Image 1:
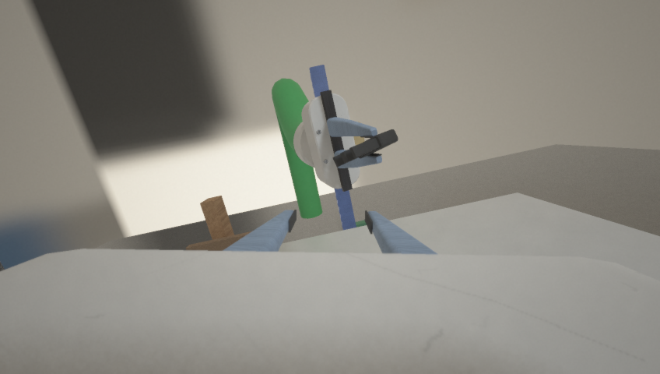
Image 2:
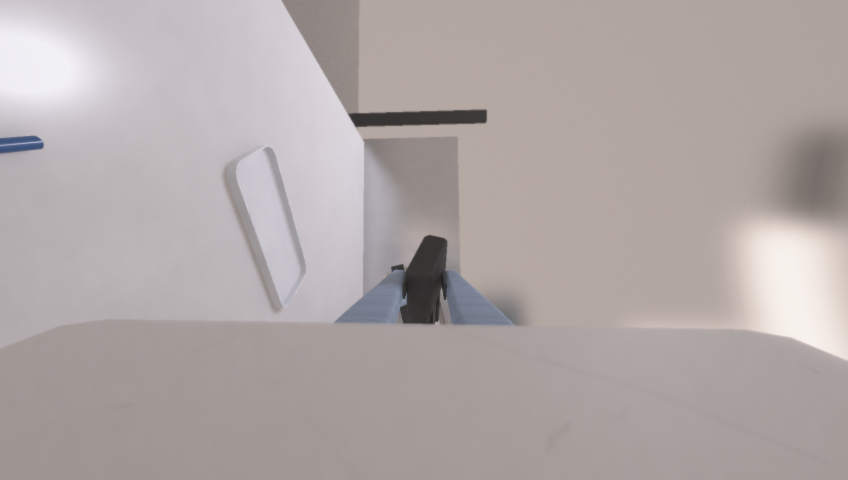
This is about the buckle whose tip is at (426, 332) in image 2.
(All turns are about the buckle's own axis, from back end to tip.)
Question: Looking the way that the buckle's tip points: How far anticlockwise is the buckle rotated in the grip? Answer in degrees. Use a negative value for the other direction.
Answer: -17
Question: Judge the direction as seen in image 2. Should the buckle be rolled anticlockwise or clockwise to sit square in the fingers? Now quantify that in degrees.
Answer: 17° anticlockwise
